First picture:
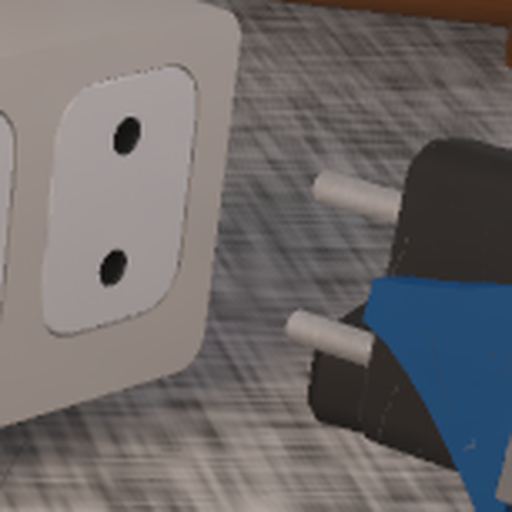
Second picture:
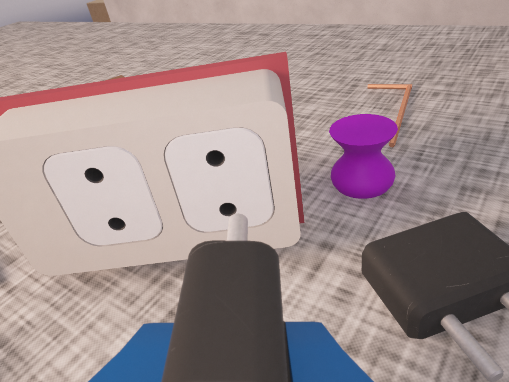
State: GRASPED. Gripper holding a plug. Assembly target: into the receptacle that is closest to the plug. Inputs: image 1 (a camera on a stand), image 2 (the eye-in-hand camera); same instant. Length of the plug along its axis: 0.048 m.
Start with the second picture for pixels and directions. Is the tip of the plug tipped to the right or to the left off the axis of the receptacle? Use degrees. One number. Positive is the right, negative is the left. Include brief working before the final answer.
Tip at [238, 251]
30 mm back along its center line: [232, 365]
If it were straight, that would be at [236, 370]
The difference has a component of 4.3 px to the left
At about 5.64 px/mm, that's 4.3 / 5.64 = 0.8 mm
Its rear end leans asin(0.8 / 30) = 2° that way, so its tip points to the right
=> +2
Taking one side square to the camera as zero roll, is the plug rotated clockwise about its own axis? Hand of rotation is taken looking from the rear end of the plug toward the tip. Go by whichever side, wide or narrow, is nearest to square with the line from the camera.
no
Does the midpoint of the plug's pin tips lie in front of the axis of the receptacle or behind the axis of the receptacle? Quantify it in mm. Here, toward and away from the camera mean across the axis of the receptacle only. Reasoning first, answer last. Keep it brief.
The second picture: tip at [238, 251], receptacle at [221, 185]
The first picture: tip at [307, 255], receptacle at [120, 202]
Let g be the gap along the axis, d the offset away from the second picture's camera, and s the offset to the right in the second picture
s ≈ 5.5 mm
In the second picture it looks 15.6 mm out along the axis: 0.57 g + 0.82 d - 0.03 s = 15.6
In the first picture it looks 26.3 mm out along the axis: 0.78 g + 0.12 d + 0.61 s = 26.3
Solving: g = 29.6 mm, d = -1.4 mm
=> 1.4 mm in front
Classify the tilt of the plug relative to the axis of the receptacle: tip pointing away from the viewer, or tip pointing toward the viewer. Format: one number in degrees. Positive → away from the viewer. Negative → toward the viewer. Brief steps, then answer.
If it were straight, the plug would be seen about 44° from end-on
It's seen about 41° from end-on
Its rear end leans 44 - 41 = 3° toward the viewer, so its tip points away from the viewer
=> +3
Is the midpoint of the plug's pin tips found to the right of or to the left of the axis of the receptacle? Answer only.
right
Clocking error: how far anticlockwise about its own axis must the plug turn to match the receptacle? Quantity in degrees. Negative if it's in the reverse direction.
+9
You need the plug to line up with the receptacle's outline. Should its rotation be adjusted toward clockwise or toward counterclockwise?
It should be adjusted toward counterclockwise.
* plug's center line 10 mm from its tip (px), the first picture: [364, 273]
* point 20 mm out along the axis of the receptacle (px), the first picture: [226, 244]
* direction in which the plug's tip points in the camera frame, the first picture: [-0.68, -0.37, 0.64]
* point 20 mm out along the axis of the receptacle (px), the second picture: [218, 229]
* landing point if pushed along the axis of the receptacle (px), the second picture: [240, 182]
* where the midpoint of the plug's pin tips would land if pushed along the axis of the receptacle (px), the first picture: [147, 194]
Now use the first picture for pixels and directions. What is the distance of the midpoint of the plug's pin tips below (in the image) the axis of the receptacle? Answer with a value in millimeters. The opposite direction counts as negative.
-2.5
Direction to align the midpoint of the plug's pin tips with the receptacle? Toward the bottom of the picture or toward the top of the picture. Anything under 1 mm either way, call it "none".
down
